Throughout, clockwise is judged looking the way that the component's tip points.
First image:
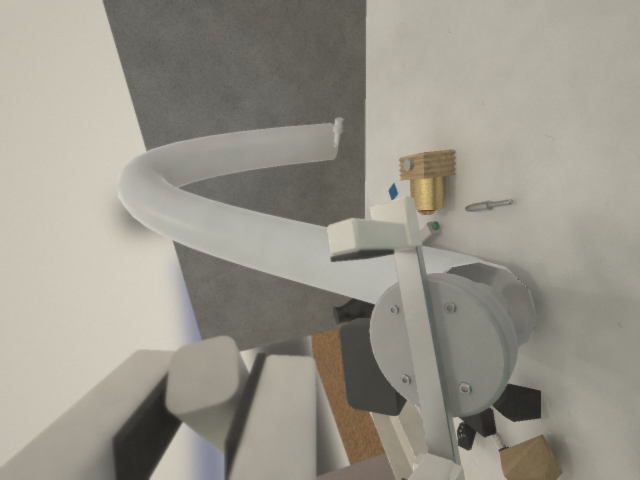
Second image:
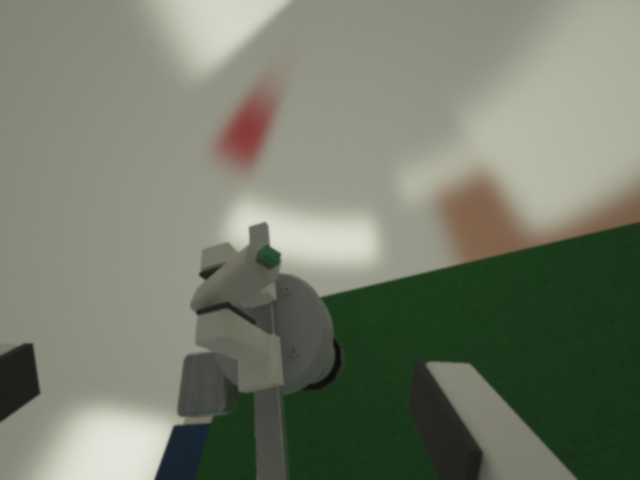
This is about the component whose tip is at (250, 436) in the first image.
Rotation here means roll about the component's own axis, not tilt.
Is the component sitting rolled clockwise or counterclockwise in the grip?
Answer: Counterclockwise
